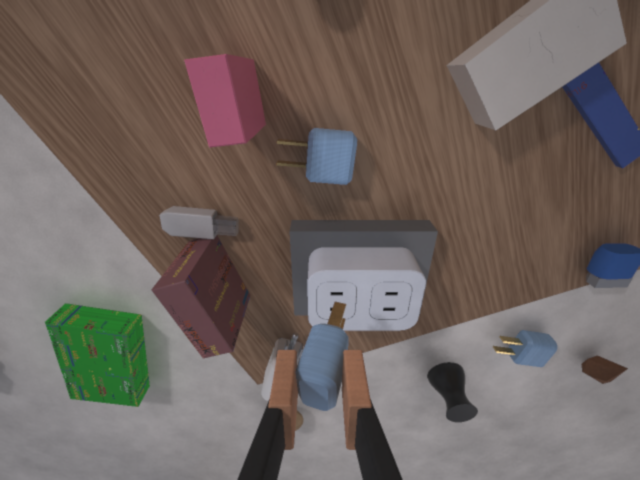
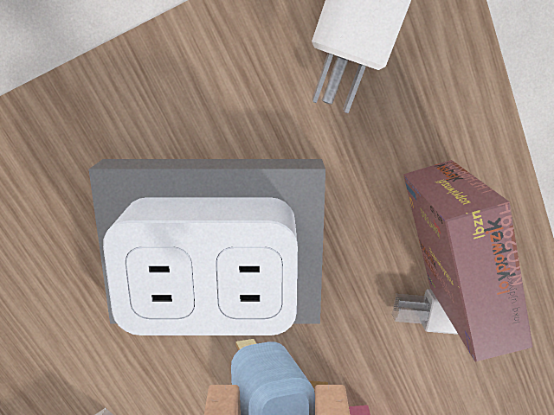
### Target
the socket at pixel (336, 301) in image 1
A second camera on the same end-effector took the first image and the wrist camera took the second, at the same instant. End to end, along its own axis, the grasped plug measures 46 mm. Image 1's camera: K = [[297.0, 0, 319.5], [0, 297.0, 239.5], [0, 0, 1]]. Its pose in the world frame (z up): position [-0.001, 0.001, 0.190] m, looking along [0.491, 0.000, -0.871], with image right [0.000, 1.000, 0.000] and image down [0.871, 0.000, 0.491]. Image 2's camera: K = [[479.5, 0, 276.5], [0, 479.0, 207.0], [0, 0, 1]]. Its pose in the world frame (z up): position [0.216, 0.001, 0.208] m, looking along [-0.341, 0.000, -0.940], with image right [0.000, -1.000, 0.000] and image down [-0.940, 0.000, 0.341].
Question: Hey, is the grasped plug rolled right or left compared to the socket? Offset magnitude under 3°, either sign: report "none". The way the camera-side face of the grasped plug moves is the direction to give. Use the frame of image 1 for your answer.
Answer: none
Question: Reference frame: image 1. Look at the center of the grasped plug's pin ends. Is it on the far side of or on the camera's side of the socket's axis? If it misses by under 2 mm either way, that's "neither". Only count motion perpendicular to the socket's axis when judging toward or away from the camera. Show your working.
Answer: Image 1: tip at (340, 310), socket at (336, 301)
Image 2: tip at (245, 358), socket at (249, 284)
Let g be the gap along the axis, d the offset away from image 1's camera, and s the offset to the right in image 1
s ≈ 1.9 mm
In image 1 it looks 4.8 mm out along the axis: 0.66 g + 0.75 d - 0.01 s = 4.8
In image 2 it looks 25.7 mm out along the axis: 0.49 g - 0.85 d + 0.18 s = 25.7
Solving: g = 24.9 mm, d = -15.5 mm
=> camera's side
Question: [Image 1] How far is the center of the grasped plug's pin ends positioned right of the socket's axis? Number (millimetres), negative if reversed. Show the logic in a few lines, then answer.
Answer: Tip at (340, 310), socket at (336, 301)
Gap along the axis ≈ 25.0 mm
Pushed straight in, it lands at (338, 281)
Its miss has a component of 3.1 px right
Scale that way ≈ 1.6 px/mm
Offset = 3.1 / 1.6 = 1.9 mm
=> 1.9
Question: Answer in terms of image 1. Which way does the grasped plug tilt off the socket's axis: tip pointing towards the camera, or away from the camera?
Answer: towards
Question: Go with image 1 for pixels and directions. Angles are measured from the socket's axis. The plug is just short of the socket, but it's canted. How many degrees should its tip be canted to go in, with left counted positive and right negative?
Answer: +18°
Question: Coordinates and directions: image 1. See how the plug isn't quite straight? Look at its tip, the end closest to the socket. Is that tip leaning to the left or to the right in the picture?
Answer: Right
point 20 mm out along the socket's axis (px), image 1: (338, 324)
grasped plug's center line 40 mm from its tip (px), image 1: (318, 382)
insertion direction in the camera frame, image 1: [0.00, -0.49, 0.87]
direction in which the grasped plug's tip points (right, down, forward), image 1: [0.29, -0.62, 0.73]
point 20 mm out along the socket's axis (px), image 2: (246, 312)
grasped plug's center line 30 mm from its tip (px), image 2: (269, 405)
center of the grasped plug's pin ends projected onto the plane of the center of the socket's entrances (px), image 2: (249, 318)
